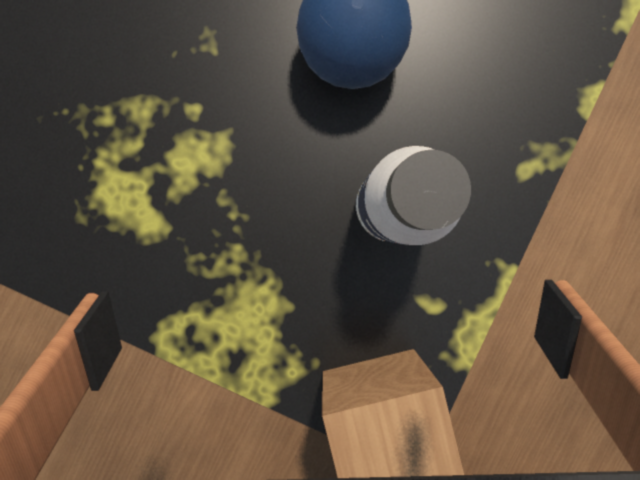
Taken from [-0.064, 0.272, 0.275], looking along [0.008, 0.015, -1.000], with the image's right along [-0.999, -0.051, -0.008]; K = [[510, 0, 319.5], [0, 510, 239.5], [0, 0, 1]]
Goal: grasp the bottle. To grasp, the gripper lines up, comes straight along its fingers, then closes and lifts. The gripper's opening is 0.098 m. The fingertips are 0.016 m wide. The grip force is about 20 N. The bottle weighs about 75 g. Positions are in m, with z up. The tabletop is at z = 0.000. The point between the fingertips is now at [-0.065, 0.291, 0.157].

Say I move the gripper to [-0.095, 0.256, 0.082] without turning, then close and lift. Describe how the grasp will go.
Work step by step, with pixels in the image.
Open fingertips: [279, 197] and [540, 189]
Their height above the table: 0.082 m
Way in: clear.
The fingers overlap it by 0.019 m from their tips.
Width at the pads: 0.028 m
Once gripped, the pads press on it head-on.
Weight: about 75 g
Center of mass: [406, 199]
The pads can hold that.
Answer: It's held firmly, and lifts cleanly.

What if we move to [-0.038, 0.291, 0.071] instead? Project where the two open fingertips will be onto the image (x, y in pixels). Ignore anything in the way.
[134, 279] and [379, 273]

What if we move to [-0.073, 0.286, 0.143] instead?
[170, 293] and [547, 283]
